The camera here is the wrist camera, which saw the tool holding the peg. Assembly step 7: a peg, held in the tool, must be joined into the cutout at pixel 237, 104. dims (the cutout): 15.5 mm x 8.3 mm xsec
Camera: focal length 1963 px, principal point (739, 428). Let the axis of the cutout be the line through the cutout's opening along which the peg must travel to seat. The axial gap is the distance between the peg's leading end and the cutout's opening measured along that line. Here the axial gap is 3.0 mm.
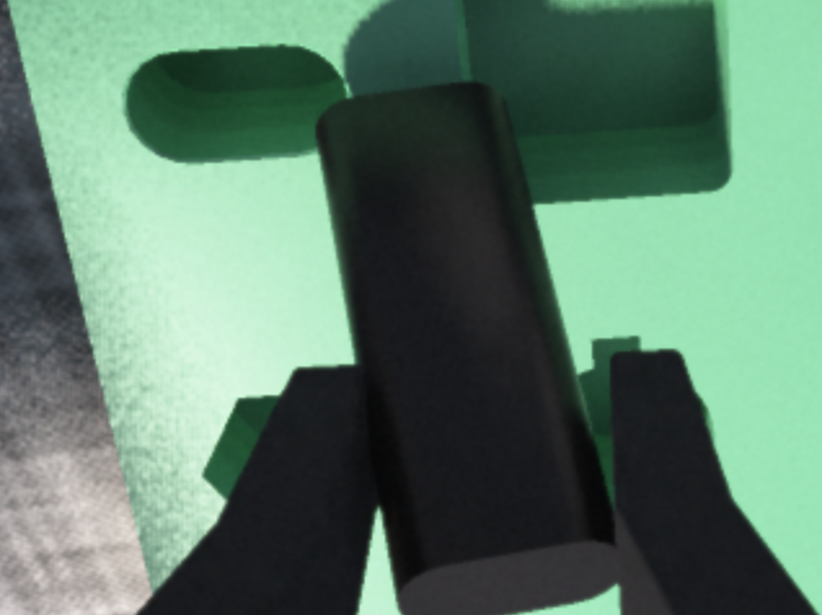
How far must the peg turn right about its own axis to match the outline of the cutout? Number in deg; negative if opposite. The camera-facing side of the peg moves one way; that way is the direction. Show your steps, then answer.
Across its tip, its midline runs from (316, 136) to (506, 110)
Matched to the cutout, that would run from (316, 137) to (506, 109)
So it's rolled about 1° right
=> -1

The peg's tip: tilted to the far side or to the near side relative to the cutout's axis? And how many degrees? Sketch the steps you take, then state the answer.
Tip at (412, 123)
30 mm back along its center line: (484, 452)
If it were straight, that would be at (394, 337)
The difference has a component of 114.6 px to the far side
At about 14.25 px/mm, that's 114.6 / 14.25 = 8.0 mm
Its tail end leans asin(8.0 / 30) = 15° that way, so its tip points to the near side
=> near side, 15 degrees

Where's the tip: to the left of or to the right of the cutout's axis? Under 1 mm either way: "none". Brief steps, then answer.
Tip at (412, 123), cutout at (237, 104)
Gap along the axis ≈ 3.0 mm
Pushed straight in, it lands at (414, 105)
Its miss has a component of 174.1 px right
Scale that way ≈ 14.37 px/mm
Offset = 174.1 / 14.37 = 12.1 mm
=> right

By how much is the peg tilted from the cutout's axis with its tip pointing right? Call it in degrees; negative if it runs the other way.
-13

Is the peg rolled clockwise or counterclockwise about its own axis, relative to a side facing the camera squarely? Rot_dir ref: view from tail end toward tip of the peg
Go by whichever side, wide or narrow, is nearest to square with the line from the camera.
clockwise
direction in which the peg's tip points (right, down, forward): [-0.25, -0.77, 0.59]
